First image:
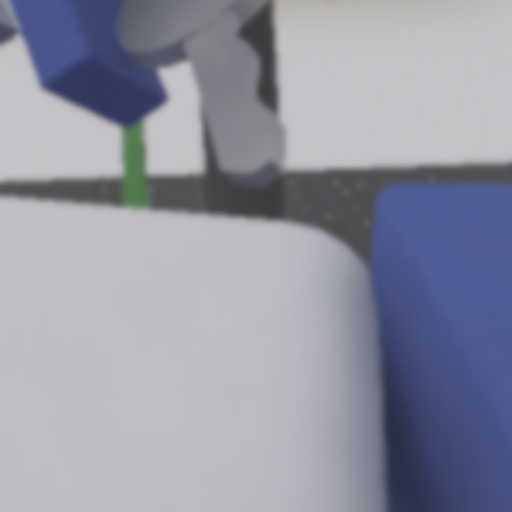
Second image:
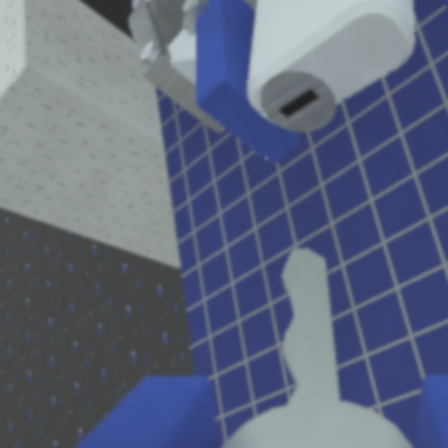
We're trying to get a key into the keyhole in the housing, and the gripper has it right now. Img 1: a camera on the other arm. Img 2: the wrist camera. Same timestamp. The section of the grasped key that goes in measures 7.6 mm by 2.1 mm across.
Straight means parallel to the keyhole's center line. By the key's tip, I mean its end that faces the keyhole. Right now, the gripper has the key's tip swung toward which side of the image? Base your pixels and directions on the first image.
Right
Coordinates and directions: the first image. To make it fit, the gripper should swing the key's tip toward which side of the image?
Left
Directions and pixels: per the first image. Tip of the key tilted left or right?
Right
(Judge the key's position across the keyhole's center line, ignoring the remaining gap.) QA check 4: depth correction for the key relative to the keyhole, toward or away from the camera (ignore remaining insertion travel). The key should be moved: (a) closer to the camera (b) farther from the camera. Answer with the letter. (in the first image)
a
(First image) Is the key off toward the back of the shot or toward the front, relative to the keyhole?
Toward the back
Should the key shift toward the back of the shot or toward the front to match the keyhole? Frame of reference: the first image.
Toward the front
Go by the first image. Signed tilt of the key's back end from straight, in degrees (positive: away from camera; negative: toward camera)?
-9.0°
